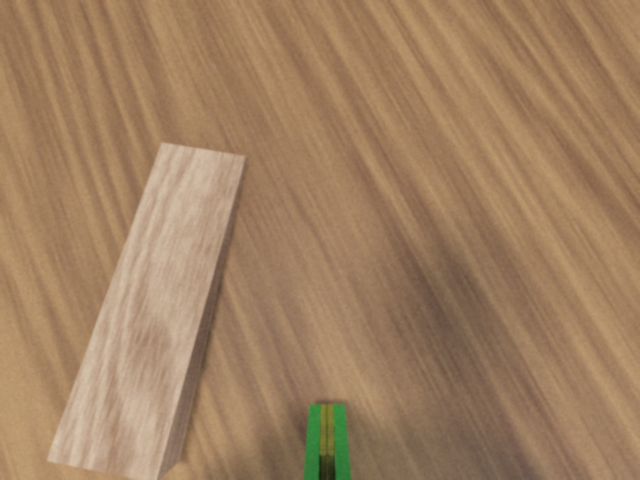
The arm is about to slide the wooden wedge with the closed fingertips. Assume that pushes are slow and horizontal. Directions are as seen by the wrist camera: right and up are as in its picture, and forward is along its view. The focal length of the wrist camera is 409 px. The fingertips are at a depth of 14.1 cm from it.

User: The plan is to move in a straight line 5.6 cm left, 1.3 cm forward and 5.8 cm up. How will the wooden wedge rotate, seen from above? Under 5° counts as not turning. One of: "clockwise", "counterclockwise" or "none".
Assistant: counterclockwise

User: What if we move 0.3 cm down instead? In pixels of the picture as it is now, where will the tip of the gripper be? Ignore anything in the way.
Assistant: (327, 438)

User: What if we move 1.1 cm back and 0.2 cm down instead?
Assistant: (327, 450)

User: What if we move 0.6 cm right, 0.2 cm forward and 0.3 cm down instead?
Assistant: (345, 436)
